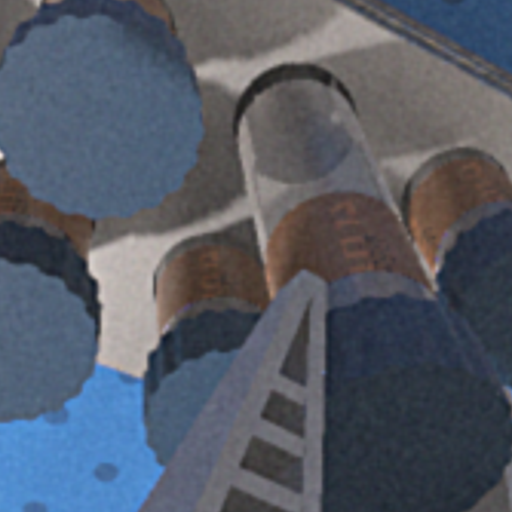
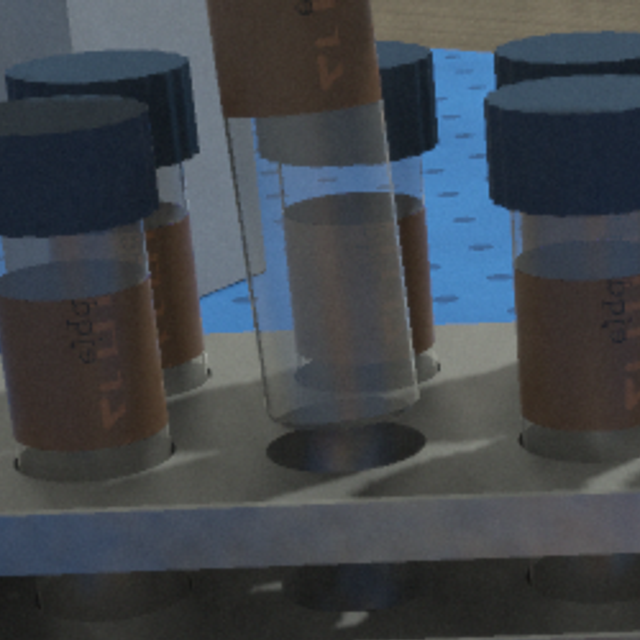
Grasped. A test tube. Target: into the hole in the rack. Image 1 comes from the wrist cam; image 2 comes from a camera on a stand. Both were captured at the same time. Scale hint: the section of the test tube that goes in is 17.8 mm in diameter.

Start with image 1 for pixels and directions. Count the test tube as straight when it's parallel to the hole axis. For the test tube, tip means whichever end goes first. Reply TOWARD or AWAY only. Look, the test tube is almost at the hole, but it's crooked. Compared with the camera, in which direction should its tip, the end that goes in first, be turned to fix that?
AWAY

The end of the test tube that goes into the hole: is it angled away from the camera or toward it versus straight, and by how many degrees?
Toward the camera, 6°
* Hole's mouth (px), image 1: [295, 125]
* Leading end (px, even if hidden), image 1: [297, 135]
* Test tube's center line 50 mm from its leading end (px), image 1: [361, 329]
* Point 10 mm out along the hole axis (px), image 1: [305, 147]
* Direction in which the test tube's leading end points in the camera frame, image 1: [-0.19, -0.61, 0.77]
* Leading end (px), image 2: [344, 413]
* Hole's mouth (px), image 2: [346, 445]
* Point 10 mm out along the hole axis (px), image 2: [338, 363]
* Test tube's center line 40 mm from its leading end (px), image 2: [296, 59]
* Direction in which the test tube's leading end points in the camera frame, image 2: [0.09, 0.93, 0.36]
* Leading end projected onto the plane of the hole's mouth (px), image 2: [347, 444]
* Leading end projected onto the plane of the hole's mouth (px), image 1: [294, 127]
